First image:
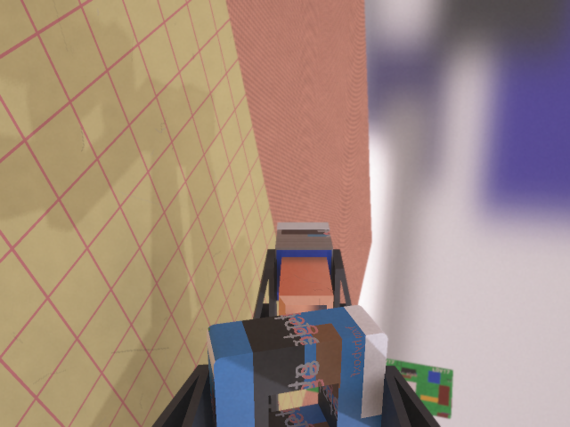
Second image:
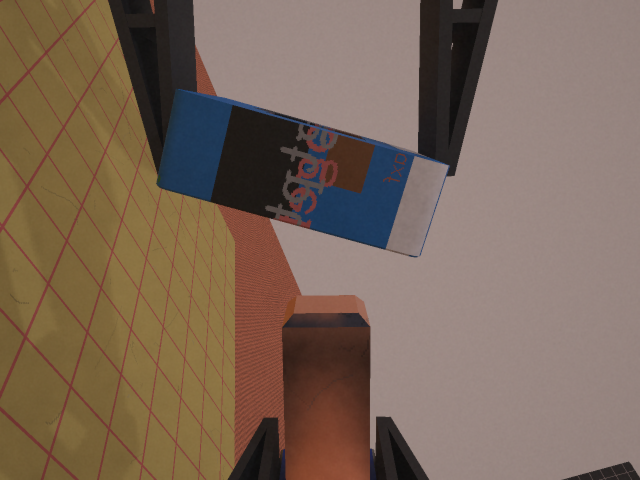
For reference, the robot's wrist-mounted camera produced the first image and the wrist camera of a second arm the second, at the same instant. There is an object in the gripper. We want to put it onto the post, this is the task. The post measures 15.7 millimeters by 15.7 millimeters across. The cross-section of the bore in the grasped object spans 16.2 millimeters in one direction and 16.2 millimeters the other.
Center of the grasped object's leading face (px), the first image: (287, 382)
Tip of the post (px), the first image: (306, 323)
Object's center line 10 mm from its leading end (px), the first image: (299, 408)
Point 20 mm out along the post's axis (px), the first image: (307, 362)
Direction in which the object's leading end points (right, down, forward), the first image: [-0.26, -0.30, 0.92]
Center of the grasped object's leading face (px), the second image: (296, 202)
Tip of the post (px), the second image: (325, 303)
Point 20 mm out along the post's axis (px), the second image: (324, 198)
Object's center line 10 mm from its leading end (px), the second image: (311, 146)
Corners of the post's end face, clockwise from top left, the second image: (296, 295), (354, 295), (358, 312), (293, 313)
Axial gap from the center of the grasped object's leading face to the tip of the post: 20 mm
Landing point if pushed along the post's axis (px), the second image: (298, 313)
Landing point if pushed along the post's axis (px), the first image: (288, 341)
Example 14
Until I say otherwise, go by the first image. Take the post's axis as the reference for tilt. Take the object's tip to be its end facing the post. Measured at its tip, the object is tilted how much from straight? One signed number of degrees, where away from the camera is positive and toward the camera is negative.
-3°
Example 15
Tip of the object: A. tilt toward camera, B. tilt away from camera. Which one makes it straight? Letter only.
B
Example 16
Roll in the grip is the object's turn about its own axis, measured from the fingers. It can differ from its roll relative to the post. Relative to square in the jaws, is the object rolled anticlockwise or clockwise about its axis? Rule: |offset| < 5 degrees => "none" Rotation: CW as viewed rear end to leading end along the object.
none
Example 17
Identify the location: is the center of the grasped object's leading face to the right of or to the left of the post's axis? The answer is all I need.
Left
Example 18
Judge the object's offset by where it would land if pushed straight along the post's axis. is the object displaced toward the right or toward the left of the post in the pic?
toward the left
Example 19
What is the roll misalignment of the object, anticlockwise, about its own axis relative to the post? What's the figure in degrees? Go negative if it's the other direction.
0
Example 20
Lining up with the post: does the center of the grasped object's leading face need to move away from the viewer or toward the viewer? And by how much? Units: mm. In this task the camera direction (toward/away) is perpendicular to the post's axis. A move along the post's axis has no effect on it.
6 mm toward
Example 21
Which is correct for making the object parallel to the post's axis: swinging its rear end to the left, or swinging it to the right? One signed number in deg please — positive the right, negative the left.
-16
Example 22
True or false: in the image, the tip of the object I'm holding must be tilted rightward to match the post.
True
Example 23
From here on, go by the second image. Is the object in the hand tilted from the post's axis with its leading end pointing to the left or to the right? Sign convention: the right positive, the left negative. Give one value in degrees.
-16
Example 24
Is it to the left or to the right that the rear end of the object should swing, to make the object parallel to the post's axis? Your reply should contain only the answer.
Left
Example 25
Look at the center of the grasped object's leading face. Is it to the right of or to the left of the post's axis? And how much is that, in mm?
5 mm left
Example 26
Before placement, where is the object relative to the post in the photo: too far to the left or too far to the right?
It's too far to the left.
